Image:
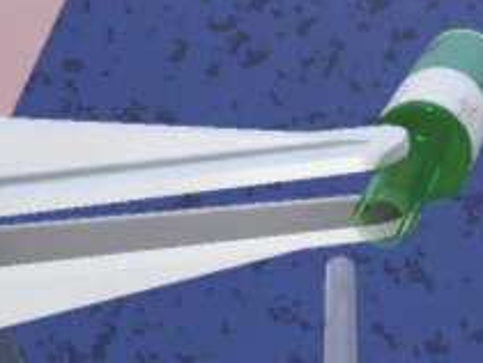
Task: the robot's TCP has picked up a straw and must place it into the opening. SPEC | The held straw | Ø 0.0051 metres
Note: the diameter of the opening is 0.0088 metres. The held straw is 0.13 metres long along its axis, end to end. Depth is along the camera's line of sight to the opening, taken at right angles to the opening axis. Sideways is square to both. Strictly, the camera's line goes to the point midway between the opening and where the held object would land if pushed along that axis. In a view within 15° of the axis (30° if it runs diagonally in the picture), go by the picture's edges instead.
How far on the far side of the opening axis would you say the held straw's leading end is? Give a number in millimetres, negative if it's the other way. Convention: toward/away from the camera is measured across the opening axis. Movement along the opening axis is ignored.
-2.5

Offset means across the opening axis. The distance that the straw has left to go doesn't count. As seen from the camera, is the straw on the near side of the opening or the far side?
near

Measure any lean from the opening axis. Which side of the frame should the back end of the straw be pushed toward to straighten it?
Left

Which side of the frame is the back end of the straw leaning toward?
Right
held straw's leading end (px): (340, 269)
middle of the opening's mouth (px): (382, 220)
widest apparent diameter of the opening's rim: 43 px
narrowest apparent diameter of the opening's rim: 38 px
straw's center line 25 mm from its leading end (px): (340, 340)
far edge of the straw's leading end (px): (334, 280)
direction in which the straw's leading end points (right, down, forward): [-0.01, -0.58, 0.81]
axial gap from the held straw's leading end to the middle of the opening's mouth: 29.3 mm
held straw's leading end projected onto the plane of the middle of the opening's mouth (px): (377, 205)
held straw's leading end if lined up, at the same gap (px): (346, 286)
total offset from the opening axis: 3.5 mm
